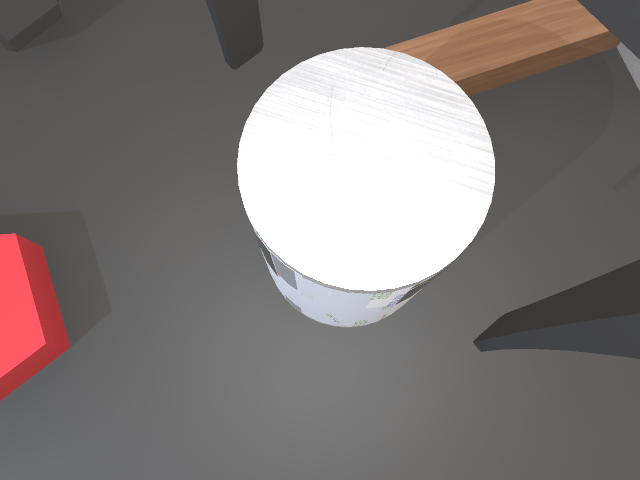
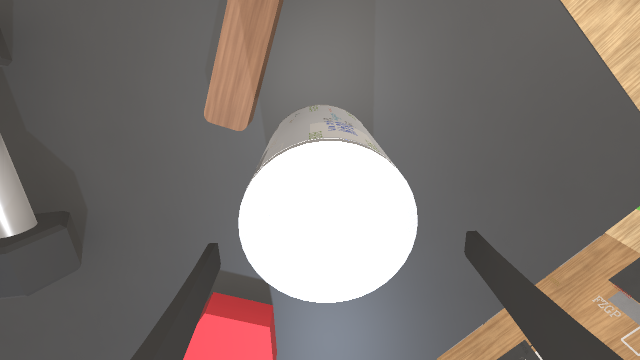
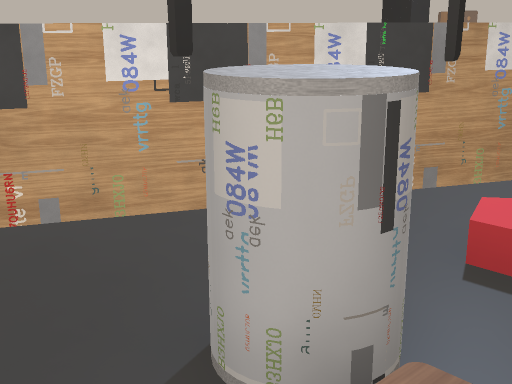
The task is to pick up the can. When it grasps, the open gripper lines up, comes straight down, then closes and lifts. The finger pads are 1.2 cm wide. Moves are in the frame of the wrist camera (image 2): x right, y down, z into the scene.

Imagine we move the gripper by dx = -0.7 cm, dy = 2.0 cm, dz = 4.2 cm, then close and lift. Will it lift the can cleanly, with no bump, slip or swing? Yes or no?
No

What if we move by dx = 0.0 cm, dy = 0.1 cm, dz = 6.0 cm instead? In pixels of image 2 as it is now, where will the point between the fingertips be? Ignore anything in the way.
(335, 228)

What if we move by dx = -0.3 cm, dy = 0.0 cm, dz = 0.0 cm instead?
(336, 247)

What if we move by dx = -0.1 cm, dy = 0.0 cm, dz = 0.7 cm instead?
(340, 244)

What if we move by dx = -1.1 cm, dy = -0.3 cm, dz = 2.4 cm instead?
(317, 231)
